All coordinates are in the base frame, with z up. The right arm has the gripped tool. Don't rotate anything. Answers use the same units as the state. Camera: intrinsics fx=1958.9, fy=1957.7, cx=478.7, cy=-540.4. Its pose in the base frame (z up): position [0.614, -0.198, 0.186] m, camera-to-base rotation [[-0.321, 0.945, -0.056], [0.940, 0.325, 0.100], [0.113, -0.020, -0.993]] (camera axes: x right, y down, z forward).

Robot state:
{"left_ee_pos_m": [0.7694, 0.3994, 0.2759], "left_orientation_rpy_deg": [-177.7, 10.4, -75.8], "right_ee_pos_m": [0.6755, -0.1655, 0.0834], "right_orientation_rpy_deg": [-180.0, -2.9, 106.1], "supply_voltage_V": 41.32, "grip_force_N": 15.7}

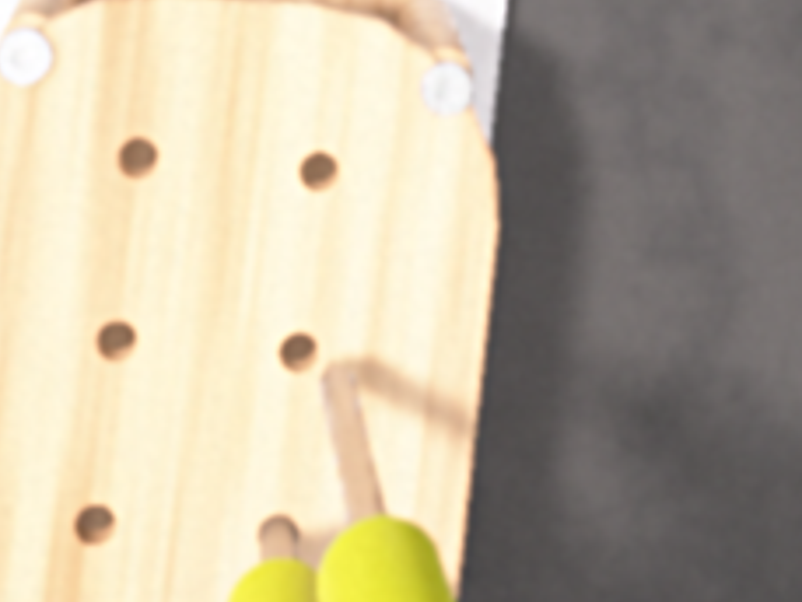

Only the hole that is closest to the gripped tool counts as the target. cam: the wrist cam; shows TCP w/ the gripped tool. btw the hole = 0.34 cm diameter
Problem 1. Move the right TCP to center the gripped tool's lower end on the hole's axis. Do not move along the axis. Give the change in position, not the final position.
[0.0008, -0.0024, 0.0000]
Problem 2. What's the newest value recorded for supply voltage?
41.32 V
